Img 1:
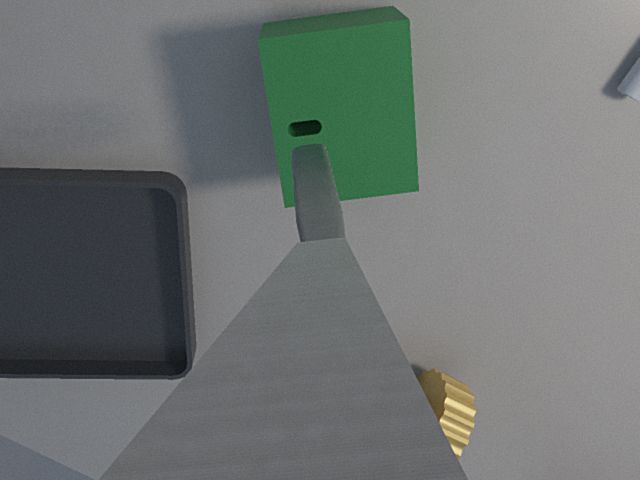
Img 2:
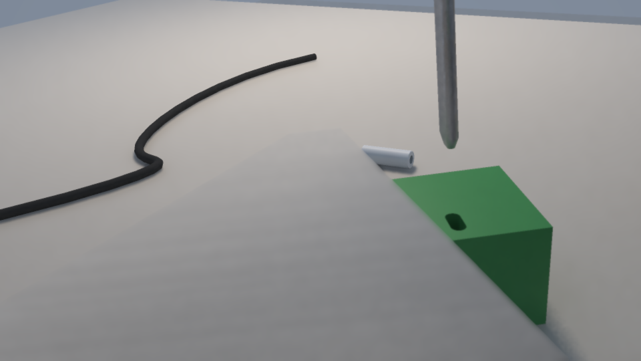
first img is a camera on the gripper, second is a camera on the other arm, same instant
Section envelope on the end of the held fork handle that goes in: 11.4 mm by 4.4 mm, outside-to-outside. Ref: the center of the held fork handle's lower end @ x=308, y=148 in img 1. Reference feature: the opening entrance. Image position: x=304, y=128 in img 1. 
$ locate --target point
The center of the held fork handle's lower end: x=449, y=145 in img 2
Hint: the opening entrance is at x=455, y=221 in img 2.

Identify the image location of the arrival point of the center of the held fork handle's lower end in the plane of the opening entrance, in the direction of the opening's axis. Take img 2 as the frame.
x=449, y=220
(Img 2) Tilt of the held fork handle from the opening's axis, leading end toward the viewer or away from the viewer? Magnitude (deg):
2 degrees toward
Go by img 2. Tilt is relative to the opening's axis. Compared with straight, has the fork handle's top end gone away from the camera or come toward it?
Away
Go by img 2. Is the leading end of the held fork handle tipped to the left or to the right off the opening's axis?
right
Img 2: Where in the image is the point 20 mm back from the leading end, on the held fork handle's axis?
x=447, y=88
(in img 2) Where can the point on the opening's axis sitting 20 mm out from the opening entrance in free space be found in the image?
x=455, y=171
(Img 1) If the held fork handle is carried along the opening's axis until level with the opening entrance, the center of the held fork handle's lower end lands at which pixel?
x=307, y=123
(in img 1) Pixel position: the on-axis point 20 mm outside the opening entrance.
x=305, y=145
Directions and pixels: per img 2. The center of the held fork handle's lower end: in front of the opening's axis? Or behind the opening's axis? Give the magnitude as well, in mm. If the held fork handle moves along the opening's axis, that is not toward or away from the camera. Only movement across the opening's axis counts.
0.6 mm behind
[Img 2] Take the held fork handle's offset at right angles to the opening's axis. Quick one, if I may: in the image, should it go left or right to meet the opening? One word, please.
right
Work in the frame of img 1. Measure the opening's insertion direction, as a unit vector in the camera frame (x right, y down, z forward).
[-0.03, -0.45, 0.89]
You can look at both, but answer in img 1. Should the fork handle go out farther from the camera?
Yes
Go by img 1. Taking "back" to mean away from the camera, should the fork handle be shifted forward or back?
back
